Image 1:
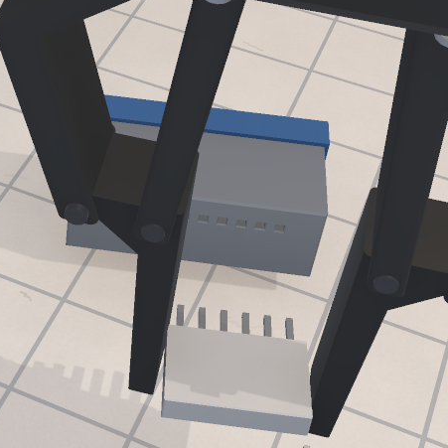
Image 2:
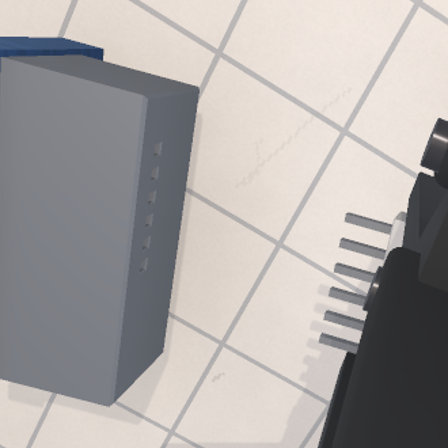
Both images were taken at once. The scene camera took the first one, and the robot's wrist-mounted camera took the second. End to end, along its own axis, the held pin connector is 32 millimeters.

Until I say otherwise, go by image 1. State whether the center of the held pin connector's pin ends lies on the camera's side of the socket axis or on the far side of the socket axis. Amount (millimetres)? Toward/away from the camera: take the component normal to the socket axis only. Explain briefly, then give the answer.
Image 1: leading end at x=234, y=313, socket at x=231, y=222
Image 2: leading end at x=332, y=279, socket at x=150, y=209
Let g be the gap along the axis, d the offset away from image 1's camera, and s the offset to the right in image 1
s ≈ 1.2 mm
In image 1 it looks 21.3 mm out along the axis: 0.71 g + 0.71 d = 21.3
In image 2 it looks 33.8 mm out along the axis: 0.92 g + 0.33 d - 0.18 s = 33.8
Solving: g = 40.9 mm, d = -10.9 mm
Answer: camera's side, 10.9 mm

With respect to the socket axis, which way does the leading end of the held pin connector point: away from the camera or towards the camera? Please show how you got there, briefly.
Leading end at x=234, y=313
30 mm back along its center line: x=235, y=411
If it were straight, that would be at x=231, y=419
The difference has a component of 7.8 px towards the camera
At about 2.8 px/mm, that's 7.8 / 2.8 = 2.8 mm
Its rear end leans asin(2.8 / 30) = 5° that way, so its leading end points away from the camera
Answer: away

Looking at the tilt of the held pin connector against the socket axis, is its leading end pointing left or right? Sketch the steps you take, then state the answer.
Leading end at x=234, y=313
30 mm back along its center line: x=235, y=411
If it were straight, that would be at x=231, y=419
The difference has a component of 3.7 px right
At about 4.71 px/mm, that's 3.7 / 4.71 = 0.8 mm
Its rear end leans asin(0.8 / 30) = 2° that way, so its leading end points left
Answer: left

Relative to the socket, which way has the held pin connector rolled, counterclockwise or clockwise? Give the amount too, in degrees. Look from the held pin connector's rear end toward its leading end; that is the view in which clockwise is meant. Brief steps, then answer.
Across its leading end, its midline runs from x=177, y=306 to x=292, y=320
Matched to the socket, that would run from x=177, y=306 to x=292, y=320
So it's rolled about 0°
Answer: 0°

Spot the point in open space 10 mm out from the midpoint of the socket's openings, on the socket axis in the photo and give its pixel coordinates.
x=231, y=249

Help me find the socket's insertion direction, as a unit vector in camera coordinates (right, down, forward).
[0.13, -0.66, 0.74]

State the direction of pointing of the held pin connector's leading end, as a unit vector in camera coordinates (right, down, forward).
[0.11, -0.59, 0.80]

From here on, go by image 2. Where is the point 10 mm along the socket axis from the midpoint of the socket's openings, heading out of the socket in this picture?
x=198, y=222

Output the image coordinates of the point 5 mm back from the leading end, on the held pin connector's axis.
x=357, y=286

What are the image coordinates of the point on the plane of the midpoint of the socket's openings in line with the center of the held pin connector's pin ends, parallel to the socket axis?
x=124, y=224

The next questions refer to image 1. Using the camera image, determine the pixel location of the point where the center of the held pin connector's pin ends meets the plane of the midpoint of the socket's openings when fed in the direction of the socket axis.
x=237, y=194

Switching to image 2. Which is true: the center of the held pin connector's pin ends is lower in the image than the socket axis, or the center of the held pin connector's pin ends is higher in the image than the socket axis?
lower
